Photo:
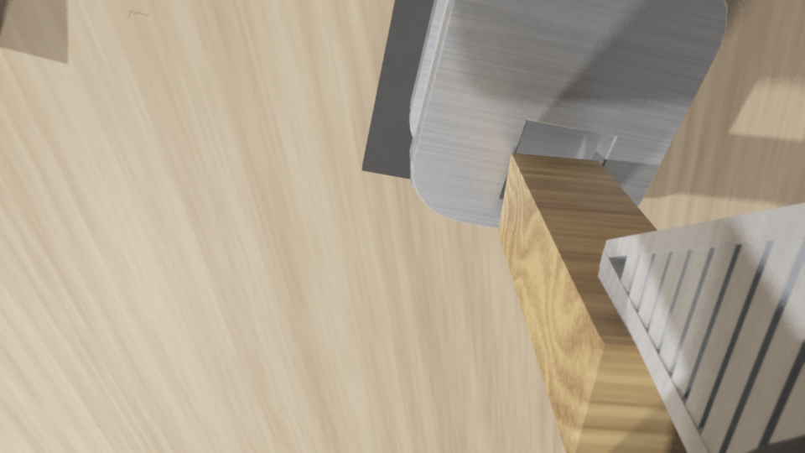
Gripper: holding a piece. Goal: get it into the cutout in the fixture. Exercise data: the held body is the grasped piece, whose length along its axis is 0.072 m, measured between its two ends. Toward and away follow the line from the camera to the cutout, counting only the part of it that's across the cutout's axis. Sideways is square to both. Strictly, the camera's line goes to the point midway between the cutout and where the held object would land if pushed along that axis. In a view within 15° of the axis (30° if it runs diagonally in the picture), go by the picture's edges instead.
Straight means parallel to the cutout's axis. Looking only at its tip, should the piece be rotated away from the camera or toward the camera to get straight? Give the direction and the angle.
Toward the camera, 10°
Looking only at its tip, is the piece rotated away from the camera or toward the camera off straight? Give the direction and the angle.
Away from the camera, 10°
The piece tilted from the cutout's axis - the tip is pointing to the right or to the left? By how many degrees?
Left, 4°
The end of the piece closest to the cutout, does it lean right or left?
It leans left.
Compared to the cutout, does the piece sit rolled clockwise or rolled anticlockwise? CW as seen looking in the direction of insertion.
Anticlockwise
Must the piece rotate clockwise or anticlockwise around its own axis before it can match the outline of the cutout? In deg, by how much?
Clockwise, 7°
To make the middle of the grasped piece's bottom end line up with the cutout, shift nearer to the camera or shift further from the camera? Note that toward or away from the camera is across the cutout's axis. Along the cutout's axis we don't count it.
Nearer
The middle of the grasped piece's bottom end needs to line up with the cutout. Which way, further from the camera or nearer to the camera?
Nearer
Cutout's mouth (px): (556, 168)
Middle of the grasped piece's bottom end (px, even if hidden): (546, 196)
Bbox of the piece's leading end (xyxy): [500, 155, 593, 234]
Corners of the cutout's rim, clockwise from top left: (528, 120), (615, 137), (581, 212), (500, 197)
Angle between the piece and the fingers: 0°
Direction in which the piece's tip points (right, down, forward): [0.00, -0.42, 0.91]
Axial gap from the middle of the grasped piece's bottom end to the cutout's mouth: 2 mm
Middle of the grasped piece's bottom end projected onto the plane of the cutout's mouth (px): (544, 191)
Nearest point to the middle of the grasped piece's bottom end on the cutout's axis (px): (558, 173)
